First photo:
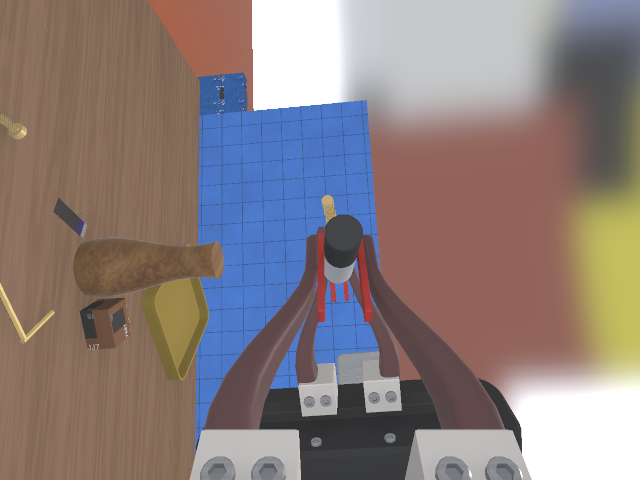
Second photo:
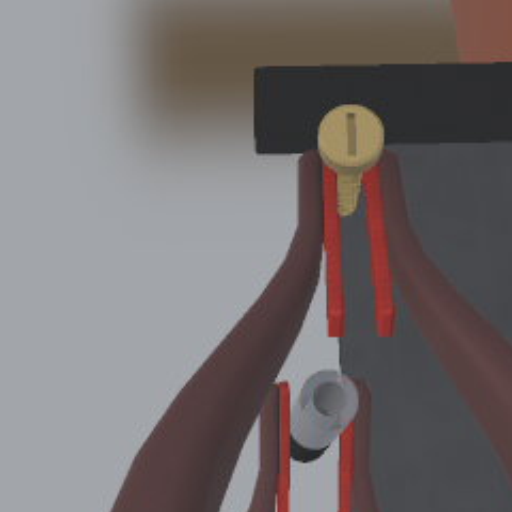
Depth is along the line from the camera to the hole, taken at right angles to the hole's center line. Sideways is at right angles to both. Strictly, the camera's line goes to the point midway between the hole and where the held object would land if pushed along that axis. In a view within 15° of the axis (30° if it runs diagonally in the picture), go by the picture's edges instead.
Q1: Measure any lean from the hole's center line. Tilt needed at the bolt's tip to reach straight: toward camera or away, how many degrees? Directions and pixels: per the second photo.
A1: Toward, 9°
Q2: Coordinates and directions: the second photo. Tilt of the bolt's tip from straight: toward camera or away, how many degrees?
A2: Away, 9°
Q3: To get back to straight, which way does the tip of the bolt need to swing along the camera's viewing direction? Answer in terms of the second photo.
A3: Toward the camera
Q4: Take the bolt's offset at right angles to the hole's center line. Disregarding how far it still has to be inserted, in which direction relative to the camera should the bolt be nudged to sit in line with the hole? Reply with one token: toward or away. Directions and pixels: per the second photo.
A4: toward
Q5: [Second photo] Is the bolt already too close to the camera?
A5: No
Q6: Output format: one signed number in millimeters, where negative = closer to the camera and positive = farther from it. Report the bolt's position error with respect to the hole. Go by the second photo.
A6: 30
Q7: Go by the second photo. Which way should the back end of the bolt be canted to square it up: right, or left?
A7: It should be canted right.
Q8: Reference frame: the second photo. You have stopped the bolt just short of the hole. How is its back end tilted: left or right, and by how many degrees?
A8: Left, 3°
